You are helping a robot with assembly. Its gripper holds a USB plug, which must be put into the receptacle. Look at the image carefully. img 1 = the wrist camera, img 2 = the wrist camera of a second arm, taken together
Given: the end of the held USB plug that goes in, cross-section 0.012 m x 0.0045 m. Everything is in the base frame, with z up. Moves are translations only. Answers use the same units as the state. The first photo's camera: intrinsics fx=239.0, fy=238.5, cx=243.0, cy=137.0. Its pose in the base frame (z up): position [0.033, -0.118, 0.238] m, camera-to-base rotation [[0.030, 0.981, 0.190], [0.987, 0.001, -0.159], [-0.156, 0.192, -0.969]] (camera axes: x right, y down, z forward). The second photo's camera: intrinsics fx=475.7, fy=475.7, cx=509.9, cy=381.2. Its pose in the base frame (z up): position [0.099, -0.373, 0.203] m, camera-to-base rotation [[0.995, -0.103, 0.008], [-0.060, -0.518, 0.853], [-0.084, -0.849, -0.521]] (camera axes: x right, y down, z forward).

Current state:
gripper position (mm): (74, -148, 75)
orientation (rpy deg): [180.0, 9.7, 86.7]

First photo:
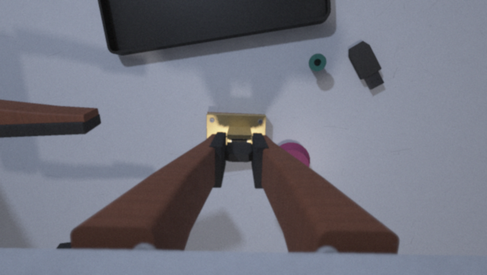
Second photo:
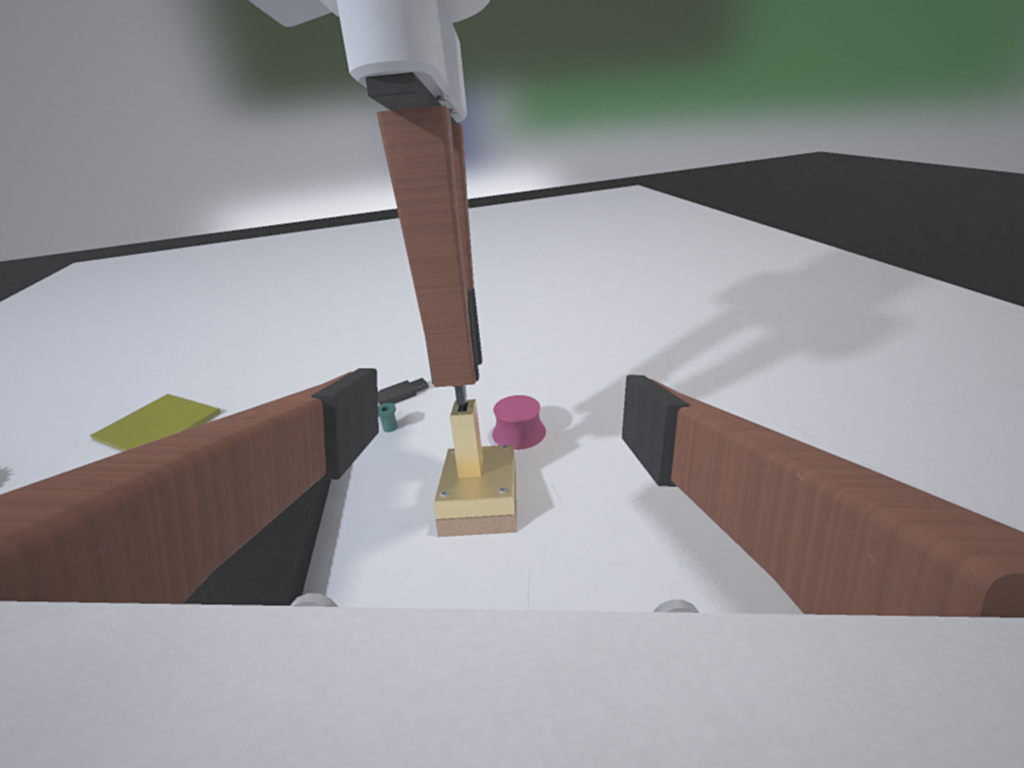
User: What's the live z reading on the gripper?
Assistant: 75 mm
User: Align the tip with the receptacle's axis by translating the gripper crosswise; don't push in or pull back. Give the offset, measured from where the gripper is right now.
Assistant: (0, 0, 0)
